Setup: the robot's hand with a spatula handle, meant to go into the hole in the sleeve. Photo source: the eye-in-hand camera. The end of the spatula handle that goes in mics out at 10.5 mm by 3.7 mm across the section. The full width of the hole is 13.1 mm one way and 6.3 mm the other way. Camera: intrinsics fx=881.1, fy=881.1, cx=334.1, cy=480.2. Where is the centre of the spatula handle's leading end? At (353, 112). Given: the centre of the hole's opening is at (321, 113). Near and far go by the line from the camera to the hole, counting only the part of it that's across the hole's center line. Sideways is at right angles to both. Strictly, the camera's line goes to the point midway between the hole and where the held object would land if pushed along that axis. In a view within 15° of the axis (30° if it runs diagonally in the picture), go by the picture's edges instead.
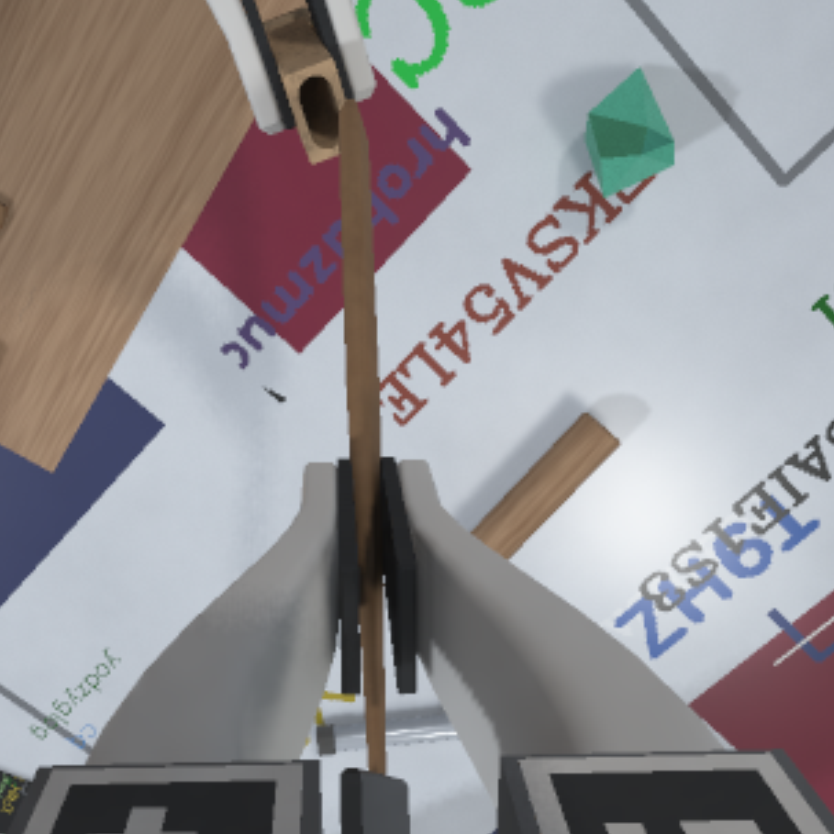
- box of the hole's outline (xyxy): [298, 75, 344, 148]
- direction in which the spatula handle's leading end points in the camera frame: [-0.02, -0.93, 0.37]
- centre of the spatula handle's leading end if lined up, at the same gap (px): (326, 123)

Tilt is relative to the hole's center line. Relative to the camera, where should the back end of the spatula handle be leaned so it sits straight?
Toward the camera

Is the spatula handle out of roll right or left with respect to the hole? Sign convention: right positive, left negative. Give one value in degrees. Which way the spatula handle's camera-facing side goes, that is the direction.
0

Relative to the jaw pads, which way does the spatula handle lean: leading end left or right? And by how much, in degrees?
0 deg
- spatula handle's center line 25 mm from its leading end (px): (357, 230)

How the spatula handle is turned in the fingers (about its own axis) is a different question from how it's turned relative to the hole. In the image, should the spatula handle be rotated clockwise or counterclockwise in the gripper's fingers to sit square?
clockwise

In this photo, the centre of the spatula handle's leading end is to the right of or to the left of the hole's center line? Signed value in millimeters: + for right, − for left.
4.9

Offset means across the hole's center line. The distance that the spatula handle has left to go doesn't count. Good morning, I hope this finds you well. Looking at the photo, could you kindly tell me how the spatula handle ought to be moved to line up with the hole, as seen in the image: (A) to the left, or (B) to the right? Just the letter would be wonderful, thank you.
A

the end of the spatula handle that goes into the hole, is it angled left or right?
right

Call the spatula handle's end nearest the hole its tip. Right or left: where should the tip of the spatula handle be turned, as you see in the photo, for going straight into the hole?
left
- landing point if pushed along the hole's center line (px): (347, 102)
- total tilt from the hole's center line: 31 deg
